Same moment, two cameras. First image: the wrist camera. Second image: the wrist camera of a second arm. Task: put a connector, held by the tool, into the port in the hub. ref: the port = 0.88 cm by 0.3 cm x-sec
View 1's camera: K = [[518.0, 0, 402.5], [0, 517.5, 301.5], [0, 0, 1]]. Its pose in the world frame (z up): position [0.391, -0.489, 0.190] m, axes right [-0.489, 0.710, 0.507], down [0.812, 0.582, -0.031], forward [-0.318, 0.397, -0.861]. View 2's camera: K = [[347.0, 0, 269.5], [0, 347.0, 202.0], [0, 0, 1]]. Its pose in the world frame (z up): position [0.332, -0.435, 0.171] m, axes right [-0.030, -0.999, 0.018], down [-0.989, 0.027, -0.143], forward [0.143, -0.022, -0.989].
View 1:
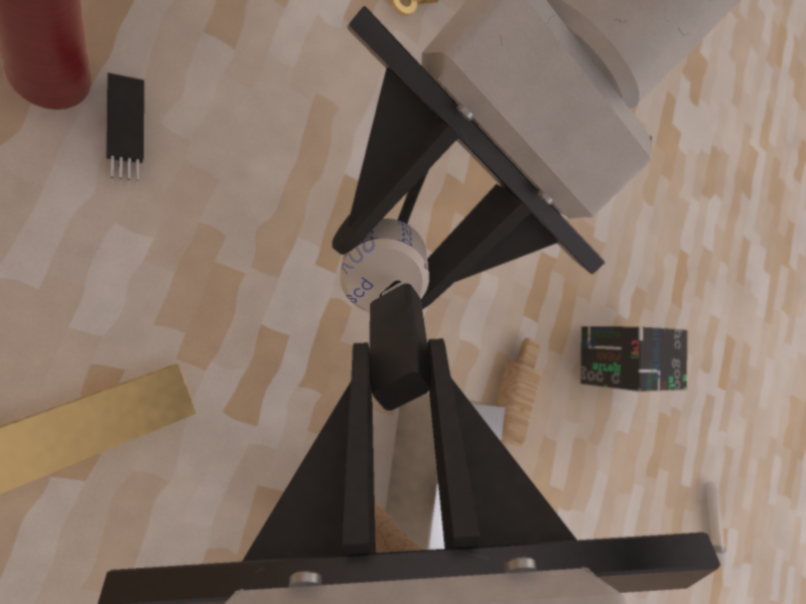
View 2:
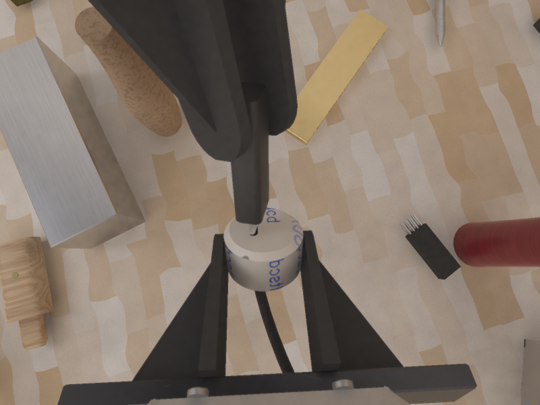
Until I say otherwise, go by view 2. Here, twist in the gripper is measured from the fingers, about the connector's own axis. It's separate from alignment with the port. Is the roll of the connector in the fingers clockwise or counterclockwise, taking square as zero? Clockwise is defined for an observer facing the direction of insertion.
Counterclockwise

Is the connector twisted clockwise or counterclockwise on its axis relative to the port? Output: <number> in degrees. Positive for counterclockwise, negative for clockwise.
-14

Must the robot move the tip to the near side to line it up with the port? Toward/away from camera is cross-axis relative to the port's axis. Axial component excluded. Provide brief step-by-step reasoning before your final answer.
View 2: tip at [253, 226], port at [253, 227]
View 1: tip at [394, 289], port at [390, 290]
Let g be the gap along the axis, d the offset away from view 2's camera, and s the offset to the right in view 2
s ≈ 0.1 mm
In view 2 it looks 0.3 mm out along the axis: 0.76 g + 0.65 d = 0.3
In view 1 it looks 1.1 mm across the axis (right is positive): -0.66 d - 0.75 s = 1.1
Solving: g = 1.9 mm, d = -1.8 mm
Answer: No

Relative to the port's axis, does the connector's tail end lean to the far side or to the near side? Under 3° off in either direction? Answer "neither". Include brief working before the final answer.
If it were straight, the connector would be seen about 50° from end-on
It's seen about 46° from end-on
Its tail end leans 50 - 46 = 4° to the near side, so its tip points to the far side
Answer: Near side
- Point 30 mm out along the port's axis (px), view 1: [389, 353]
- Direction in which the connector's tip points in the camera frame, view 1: [-0.05, -0.52, 0.86]
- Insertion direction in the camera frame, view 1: [-0.01, -0.55, 0.83]
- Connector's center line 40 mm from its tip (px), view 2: [248, 112]
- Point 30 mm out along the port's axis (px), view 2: [249, 147]
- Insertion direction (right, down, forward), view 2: [0.01, 0.80, 0.60]
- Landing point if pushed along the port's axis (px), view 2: [253, 230]
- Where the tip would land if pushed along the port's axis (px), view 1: [394, 286]

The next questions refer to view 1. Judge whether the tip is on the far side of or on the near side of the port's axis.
Near side

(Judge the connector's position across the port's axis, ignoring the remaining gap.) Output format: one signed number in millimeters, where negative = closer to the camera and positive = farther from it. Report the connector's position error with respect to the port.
-1.4
